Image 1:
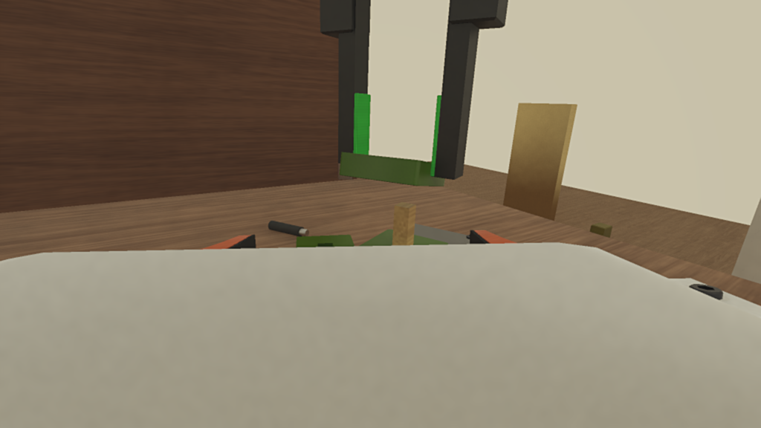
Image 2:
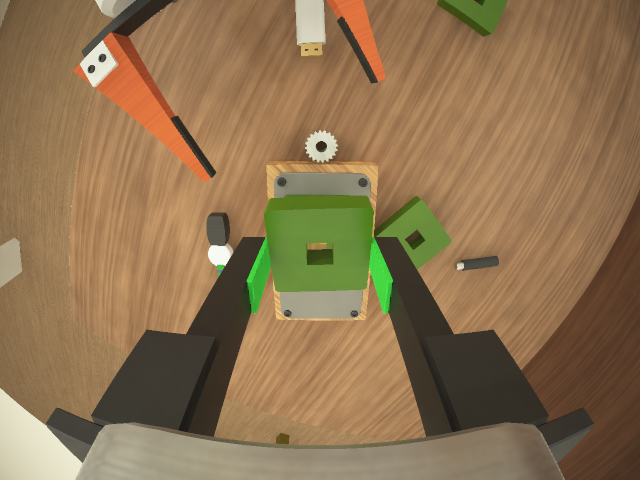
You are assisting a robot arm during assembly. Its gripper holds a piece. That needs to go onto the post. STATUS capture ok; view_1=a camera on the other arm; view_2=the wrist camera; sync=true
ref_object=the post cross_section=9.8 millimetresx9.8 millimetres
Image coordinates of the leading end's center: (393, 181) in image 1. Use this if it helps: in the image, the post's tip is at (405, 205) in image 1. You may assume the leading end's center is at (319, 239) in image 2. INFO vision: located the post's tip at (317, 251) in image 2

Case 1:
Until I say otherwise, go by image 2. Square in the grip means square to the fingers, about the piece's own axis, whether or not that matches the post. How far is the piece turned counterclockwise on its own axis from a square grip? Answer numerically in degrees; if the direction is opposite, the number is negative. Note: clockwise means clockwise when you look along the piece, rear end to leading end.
1
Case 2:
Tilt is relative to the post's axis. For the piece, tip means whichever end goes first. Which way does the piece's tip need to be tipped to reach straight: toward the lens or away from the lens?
Away from the lens, by 11°.
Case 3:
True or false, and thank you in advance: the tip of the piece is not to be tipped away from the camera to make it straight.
False
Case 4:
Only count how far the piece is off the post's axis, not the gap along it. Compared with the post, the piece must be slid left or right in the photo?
Left
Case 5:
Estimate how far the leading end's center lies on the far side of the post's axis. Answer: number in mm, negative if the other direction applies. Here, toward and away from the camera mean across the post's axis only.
-14.8
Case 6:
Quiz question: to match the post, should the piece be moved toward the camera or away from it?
Away from it
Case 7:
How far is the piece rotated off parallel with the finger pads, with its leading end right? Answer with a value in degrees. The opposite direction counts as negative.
-1
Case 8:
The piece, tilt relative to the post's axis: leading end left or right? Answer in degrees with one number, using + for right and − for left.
-1
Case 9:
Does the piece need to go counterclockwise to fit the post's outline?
No
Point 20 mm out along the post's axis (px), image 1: (407, 172)
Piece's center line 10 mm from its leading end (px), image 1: (396, 163)
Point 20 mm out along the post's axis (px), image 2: (317, 269)
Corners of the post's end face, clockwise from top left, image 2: (308, 243), (326, 243), (326, 259), (308, 259)
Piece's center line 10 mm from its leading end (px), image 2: (319, 251)
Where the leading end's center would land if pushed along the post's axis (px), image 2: (319, 226)
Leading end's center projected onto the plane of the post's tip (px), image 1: (392, 210)
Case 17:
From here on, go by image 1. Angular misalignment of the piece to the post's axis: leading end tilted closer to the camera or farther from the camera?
Closer
